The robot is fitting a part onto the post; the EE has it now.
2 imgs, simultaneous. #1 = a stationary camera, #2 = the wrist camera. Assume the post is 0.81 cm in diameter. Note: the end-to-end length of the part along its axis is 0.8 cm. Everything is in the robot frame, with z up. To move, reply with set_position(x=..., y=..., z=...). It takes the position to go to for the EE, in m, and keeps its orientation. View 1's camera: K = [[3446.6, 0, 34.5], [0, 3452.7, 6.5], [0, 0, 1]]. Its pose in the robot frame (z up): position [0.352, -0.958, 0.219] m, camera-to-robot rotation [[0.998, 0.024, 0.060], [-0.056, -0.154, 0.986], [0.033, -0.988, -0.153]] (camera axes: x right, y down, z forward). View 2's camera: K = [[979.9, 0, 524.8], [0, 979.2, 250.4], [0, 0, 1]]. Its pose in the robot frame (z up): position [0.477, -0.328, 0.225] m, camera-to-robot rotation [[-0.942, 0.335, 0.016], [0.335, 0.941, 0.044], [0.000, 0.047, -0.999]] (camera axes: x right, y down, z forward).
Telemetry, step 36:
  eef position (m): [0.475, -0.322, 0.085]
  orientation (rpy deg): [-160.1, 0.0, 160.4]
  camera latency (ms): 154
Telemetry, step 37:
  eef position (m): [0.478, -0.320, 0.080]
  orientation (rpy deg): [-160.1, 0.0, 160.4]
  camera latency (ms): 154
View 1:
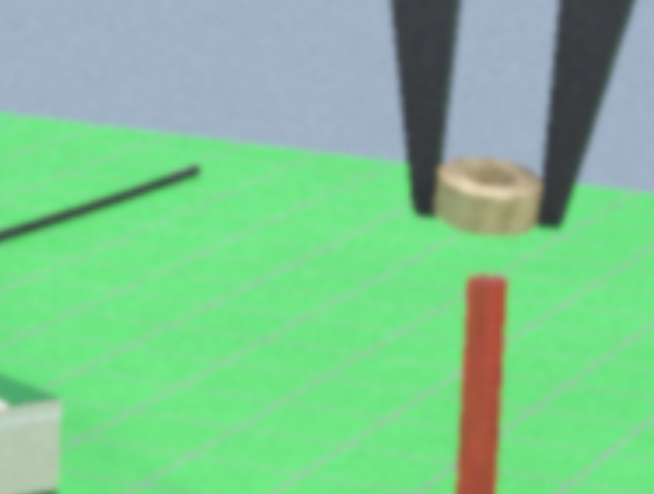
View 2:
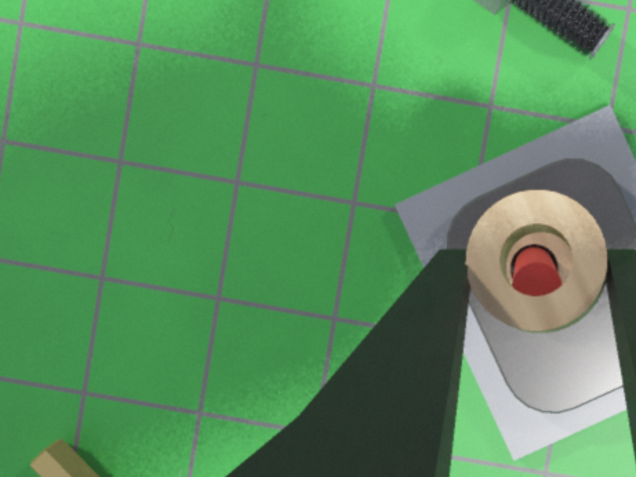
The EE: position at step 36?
[0.475, -0.322, 0.085]
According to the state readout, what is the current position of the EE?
[0.478, -0.320, 0.080]
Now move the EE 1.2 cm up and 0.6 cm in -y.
set_position(x=0.478, y=-0.326, z=0.092)
